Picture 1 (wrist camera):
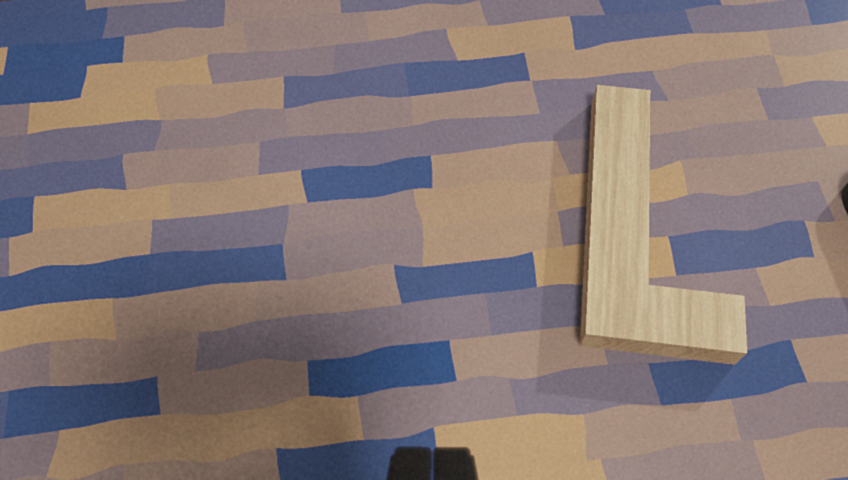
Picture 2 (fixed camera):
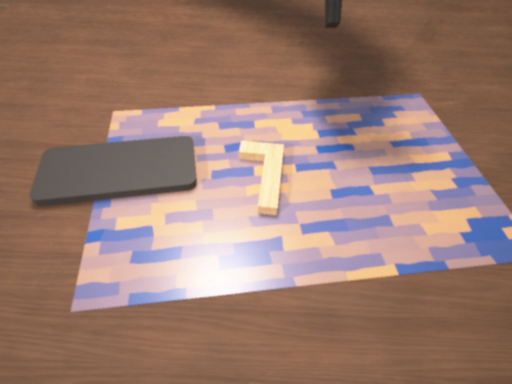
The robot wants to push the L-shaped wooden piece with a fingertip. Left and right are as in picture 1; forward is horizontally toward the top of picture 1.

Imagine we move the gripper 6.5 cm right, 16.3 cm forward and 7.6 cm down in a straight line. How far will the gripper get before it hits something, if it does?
All the way
